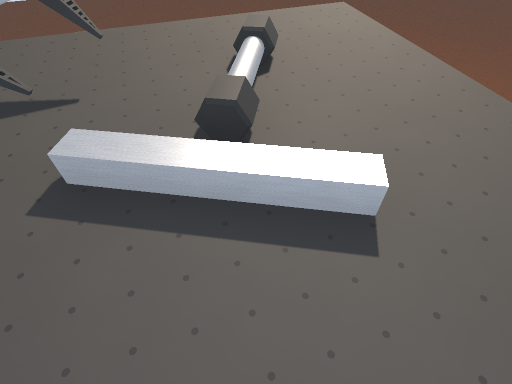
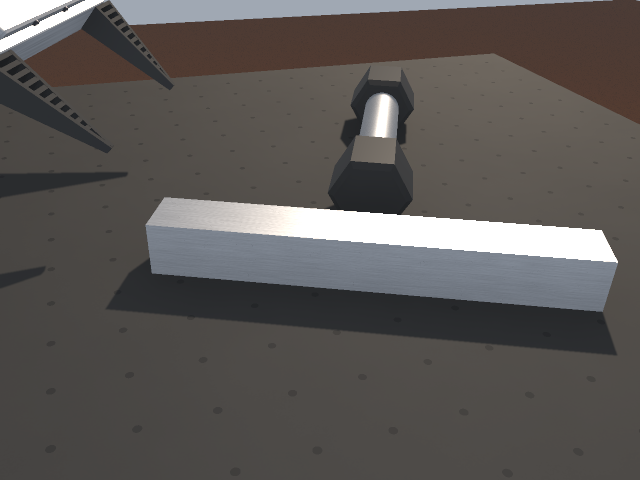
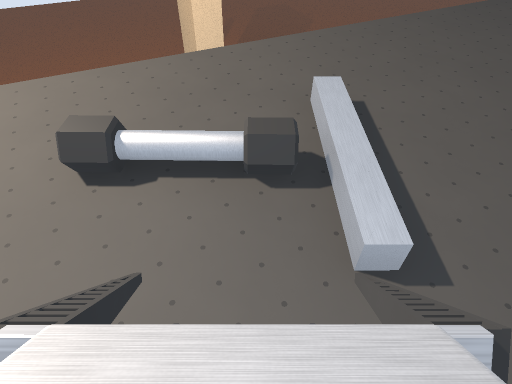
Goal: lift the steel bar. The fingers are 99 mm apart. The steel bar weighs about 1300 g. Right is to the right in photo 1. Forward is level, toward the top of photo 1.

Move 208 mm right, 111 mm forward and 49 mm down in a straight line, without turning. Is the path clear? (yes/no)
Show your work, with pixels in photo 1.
Path of the gripper's tip: [71, 60] to [302, 58]
Height above the table: 45 mm to -4 mm
After 145 mm, a finger hits the dumbbell at [239, 39].
Answer: no
